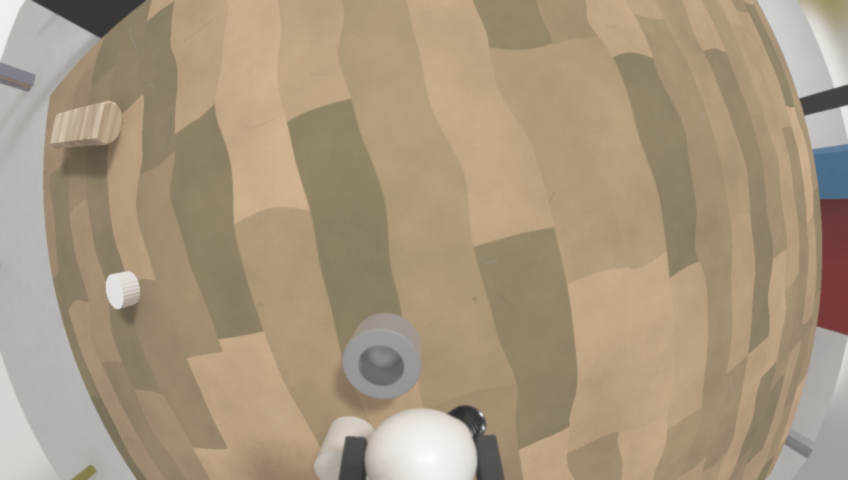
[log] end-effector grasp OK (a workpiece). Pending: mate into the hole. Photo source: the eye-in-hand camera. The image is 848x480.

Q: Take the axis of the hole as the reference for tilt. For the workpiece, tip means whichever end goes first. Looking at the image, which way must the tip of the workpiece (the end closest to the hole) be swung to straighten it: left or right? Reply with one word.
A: left
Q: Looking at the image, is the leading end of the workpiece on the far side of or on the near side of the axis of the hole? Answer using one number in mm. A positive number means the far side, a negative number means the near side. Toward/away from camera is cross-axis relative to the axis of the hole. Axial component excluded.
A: 25.7
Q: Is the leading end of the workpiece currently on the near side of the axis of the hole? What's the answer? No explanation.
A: No
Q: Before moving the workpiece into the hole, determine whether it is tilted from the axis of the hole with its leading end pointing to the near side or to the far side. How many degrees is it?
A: 16.4° to the far side
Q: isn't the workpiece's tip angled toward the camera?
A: no
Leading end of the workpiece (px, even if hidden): (467, 423)
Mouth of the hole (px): (381, 366)
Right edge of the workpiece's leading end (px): (485, 424)
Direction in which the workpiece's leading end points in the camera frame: [0.50, 0.18, 0.85]
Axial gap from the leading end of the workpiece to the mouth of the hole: 5.4 mm
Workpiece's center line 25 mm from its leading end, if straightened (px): (477, 463)
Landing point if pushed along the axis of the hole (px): (465, 415)
